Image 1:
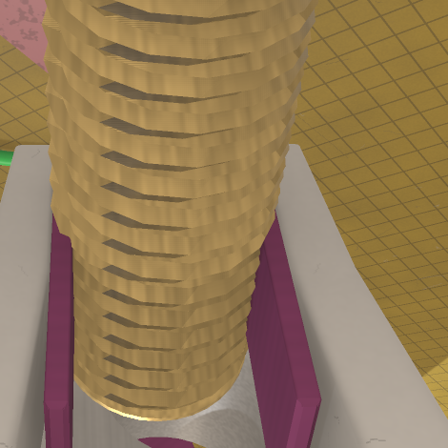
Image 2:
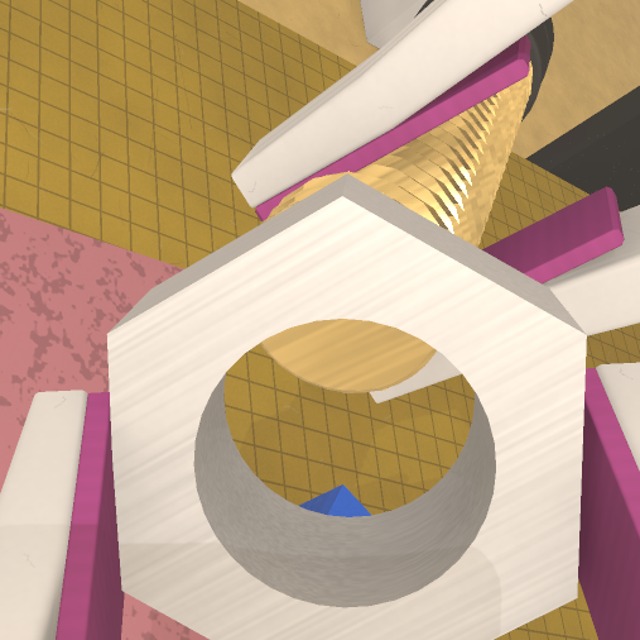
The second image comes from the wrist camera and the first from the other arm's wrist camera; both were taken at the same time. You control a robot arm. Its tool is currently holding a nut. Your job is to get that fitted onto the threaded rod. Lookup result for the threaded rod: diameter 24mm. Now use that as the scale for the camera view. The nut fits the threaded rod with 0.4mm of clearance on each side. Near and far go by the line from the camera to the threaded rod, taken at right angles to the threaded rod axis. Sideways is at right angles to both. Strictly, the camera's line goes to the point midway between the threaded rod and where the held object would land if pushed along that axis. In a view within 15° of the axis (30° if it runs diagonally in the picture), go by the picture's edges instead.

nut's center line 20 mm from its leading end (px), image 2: x=343, y=465
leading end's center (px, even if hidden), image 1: x=193, y=390

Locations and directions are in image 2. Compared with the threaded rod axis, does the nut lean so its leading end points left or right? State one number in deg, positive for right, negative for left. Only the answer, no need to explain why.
-5

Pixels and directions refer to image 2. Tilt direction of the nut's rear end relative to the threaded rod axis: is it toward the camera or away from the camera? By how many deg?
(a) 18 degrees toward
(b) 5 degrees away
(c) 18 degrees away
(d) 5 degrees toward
a

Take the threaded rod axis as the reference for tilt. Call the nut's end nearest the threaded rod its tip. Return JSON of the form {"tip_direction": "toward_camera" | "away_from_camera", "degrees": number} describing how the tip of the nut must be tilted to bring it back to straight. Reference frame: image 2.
{"tip_direction": "toward_camera", "degrees": 18}

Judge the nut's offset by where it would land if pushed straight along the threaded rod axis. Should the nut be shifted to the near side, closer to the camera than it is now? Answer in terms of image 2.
Yes

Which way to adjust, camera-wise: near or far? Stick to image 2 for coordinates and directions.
Near.
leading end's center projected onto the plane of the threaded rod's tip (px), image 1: x=200, y=340
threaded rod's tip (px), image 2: x=340, y=301

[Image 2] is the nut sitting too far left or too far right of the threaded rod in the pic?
too far right

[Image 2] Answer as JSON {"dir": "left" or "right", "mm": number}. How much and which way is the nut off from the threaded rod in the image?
{"dir": "right", "mm": 5}
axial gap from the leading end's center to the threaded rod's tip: 12 mm
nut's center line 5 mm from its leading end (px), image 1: x=188, y=419
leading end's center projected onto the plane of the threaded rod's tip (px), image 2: x=372, y=344
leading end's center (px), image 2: x=348, y=398
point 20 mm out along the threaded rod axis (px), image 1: x=146, y=420
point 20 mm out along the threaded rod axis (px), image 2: x=290, y=392
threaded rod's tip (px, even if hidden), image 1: x=152, y=337

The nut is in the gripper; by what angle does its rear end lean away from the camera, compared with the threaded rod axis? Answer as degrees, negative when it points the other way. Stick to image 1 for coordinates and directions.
-18

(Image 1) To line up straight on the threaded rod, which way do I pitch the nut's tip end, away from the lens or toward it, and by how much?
Toward the lens, 18°

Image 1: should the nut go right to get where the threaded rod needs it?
no

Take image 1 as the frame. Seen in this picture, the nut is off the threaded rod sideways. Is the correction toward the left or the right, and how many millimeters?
Toward the left, 6 mm
